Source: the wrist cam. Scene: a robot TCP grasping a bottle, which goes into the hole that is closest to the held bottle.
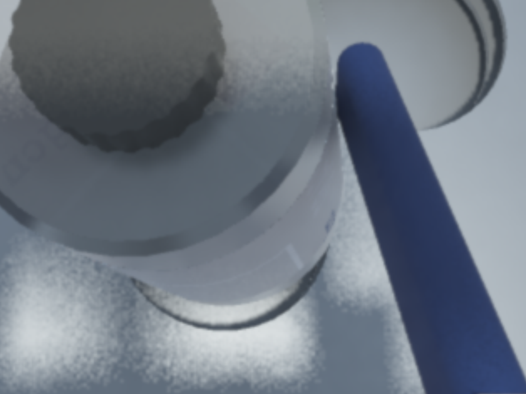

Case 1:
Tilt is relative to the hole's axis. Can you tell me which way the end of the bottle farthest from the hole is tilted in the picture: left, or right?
Left

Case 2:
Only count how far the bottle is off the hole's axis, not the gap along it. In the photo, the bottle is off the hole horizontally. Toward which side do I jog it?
The right side

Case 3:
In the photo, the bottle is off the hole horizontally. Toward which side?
The left side

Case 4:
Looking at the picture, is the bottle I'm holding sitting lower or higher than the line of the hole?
higher
